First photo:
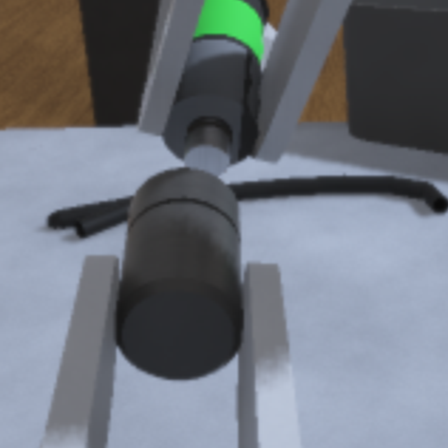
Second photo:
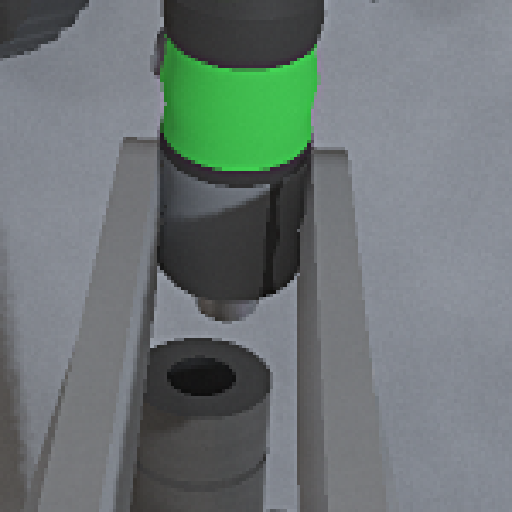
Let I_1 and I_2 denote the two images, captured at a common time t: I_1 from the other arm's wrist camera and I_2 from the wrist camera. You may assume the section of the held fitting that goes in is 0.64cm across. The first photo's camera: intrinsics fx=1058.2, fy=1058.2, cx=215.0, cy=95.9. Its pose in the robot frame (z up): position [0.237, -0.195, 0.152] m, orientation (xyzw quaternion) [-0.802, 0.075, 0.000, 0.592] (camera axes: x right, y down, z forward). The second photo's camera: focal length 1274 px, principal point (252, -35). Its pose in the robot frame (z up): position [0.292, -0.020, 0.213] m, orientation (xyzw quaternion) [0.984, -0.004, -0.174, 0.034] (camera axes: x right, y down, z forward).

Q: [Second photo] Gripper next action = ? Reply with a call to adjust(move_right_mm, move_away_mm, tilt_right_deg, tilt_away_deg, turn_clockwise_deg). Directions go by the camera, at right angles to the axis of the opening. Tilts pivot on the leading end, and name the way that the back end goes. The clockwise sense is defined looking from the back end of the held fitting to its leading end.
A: adjust(-2.1, 2.7, 0, 13, 0)
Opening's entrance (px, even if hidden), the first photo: (184, 215)
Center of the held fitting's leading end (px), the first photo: (206, 162)
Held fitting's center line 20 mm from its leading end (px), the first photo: (216, 72)
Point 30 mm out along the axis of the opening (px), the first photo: (190, 109)
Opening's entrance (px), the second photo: (201, 376)
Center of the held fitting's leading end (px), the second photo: (226, 299)
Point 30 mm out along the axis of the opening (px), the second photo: (214, 97)
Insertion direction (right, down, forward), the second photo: [-0.05, 0.96, 0.26]
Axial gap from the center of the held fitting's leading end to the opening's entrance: 10.3 mm
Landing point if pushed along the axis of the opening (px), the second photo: (221, 392)
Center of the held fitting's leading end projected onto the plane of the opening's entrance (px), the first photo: (205, 202)
